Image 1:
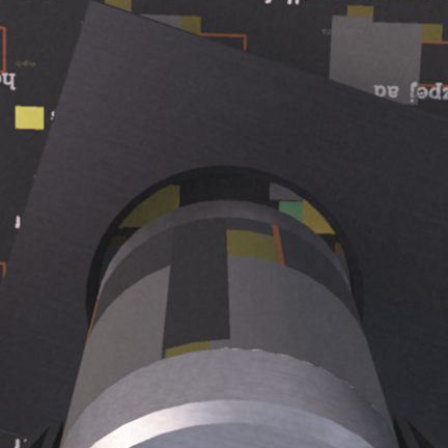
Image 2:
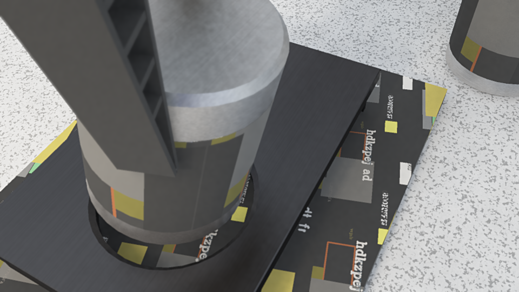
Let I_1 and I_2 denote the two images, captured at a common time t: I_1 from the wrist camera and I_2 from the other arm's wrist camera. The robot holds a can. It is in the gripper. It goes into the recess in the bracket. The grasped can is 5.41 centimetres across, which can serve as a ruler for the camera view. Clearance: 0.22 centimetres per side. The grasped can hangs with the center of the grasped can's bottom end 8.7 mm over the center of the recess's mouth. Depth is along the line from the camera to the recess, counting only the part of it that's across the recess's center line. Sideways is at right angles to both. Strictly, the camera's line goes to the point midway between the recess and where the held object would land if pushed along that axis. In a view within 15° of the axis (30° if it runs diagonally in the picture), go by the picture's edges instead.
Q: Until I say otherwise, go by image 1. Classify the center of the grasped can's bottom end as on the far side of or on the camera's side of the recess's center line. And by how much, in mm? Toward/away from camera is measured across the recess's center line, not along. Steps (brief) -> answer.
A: Image 1: leading end at (224, 312), recess at (224, 303)
Image 2: leading end at (168, 176), recess at (174, 190)
Let g be the gap along the axis, d the offset away from image 1's camera, and s the offset to the right in image 1
s ≈ 0.0 mm
In image 1 it looks 1.9 mm out along the axis: 0.27 g + 0.96 d = 1.9
In image 2 it looks 5.3 mm out along the axis: 0.6 g - 0.4 d + 0.7 s = 5.3
Solving: g = 8.5 mm, d = -0.4 mm
So: Camera's side, 0.4 mm
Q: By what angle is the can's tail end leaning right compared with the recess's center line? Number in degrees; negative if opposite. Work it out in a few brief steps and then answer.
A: Leading end at (224, 312)
30 mm back along its center line: (226, 397)
If it were straight, that would be at (225, 360)
The difference has a component of 0.7 px right
At about 5.55 px/mm, that's 0.7 / 5.55 = 0.1 mm
Its tail end leans asin(0.1 / 30) = 0° that way
So: 0
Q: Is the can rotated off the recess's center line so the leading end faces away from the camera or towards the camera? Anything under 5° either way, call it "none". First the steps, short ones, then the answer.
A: Leading end at (224, 312)
30 mm back along its center line: (226, 397)
If it were straight, that would be at (225, 360)
The difference has a component of 39.0 px away from the camera
At about 5.33 px/mm, that's 39.0 / 5.33 = 7.3 mm
Its tail end leans asin(7.3 / 30) = 14° that way, so its leading end points towards the camera
So: Towards
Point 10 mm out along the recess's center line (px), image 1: (225, 316)
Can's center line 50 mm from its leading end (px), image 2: (177, 75)
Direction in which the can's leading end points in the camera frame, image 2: [-0.20, 0.60, 0.78]
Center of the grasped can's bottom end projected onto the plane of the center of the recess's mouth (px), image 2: (172, 190)
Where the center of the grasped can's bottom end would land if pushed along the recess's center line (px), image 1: (224, 301)
